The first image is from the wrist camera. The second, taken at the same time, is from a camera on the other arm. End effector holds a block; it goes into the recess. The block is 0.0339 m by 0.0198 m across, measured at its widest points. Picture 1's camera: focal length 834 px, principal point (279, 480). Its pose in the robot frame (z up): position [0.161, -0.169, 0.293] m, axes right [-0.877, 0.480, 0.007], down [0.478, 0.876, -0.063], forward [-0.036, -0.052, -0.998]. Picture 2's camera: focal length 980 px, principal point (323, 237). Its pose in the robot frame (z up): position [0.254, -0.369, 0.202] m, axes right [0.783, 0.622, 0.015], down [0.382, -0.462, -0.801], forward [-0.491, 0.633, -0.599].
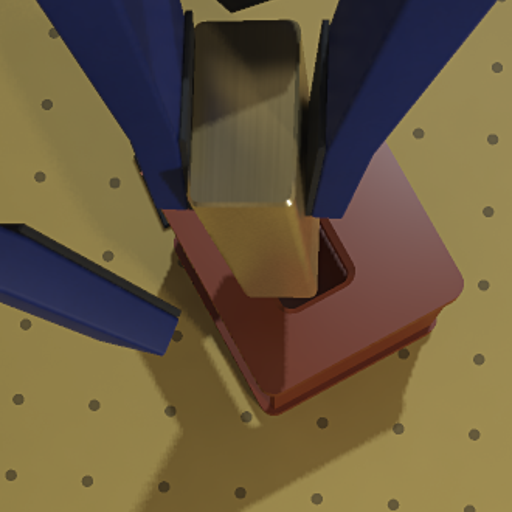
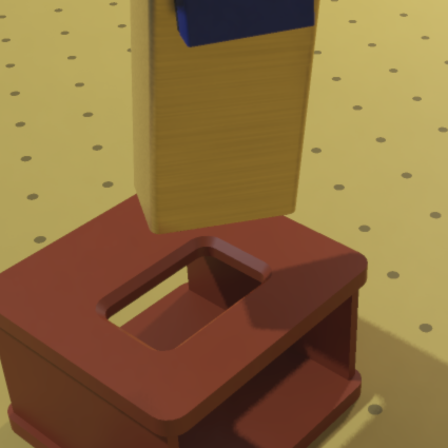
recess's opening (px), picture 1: (290, 240)
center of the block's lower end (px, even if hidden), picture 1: (282, 234)
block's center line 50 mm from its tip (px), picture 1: (259, 163)
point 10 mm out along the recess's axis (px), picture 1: (291, 228)
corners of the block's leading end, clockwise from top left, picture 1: (250, 174), (318, 174), (314, 295), (246, 295)
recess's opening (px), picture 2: (186, 289)
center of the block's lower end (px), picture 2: (214, 198)
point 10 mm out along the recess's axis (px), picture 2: (183, 257)
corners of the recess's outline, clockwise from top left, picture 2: (97, 307), (204, 237), (270, 271), (164, 349)
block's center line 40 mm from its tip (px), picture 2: (221, 46)
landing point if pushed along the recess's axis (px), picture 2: (220, 288)
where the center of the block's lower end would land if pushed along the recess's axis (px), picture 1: (281, 266)
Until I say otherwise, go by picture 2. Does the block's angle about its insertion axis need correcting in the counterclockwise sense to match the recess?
Yes.
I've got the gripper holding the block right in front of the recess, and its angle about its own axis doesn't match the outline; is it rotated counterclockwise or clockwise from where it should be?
It's rotated 31° clockwise from where it should be.
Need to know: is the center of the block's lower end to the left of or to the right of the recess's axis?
right
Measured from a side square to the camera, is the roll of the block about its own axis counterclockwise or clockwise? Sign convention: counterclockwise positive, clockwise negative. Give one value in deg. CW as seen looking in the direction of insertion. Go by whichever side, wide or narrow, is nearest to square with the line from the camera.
17
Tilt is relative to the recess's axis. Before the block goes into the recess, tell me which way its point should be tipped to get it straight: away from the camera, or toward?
Toward
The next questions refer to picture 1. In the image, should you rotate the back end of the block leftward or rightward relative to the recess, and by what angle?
Rightward, 6°
